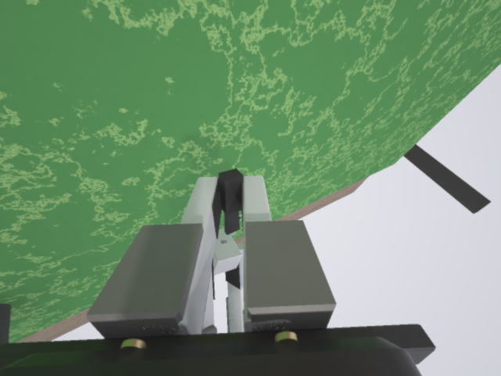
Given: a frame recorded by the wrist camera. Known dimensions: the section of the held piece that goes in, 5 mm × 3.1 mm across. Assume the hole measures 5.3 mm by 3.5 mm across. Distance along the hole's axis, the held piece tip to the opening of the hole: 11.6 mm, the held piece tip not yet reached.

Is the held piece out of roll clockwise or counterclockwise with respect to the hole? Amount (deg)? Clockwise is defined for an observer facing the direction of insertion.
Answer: Unclear from this view: somewhere between 32° clockwise and 16° counterclockwise. I'd look again from closer, or from another side.
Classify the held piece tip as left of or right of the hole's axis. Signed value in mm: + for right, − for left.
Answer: +3.9
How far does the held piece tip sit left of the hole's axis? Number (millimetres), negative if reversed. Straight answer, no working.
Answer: -3.9
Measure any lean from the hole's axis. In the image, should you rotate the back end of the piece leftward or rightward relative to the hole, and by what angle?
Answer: Rightward, 16°
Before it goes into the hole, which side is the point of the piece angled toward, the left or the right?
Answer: It's angled toward the right.
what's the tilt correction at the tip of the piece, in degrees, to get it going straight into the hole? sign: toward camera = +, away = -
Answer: +10°
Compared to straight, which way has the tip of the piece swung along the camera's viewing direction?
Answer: Away from the camera
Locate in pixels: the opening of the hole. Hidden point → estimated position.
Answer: (223, 241)
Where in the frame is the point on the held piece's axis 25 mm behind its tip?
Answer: (231, 209)
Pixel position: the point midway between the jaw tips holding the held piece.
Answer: (231, 191)
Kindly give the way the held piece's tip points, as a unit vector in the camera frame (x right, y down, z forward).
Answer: [-0.04, 0.80, 0.60]
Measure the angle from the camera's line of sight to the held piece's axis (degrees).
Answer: 40
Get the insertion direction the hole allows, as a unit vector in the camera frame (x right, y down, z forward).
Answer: [-0.35, 0.81, 0.48]
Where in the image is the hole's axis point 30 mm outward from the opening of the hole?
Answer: (235, 211)
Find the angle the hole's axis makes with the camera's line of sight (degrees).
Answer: 44
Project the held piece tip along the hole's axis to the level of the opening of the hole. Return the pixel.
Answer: (227, 244)
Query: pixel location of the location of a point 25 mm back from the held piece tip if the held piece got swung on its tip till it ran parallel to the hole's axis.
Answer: (243, 208)
